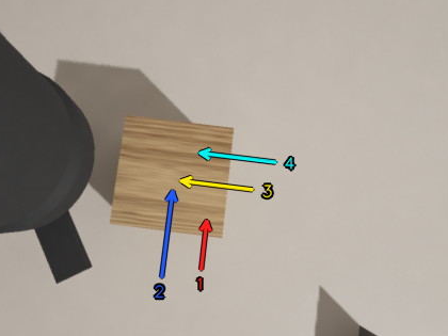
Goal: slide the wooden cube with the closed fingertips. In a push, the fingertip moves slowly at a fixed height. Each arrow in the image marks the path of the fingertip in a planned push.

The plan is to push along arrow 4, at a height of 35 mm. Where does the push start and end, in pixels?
From (275, 162) to (200, 153)

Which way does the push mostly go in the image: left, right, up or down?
left

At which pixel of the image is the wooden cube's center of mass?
(173, 181)

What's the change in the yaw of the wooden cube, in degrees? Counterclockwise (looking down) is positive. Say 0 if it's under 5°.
25
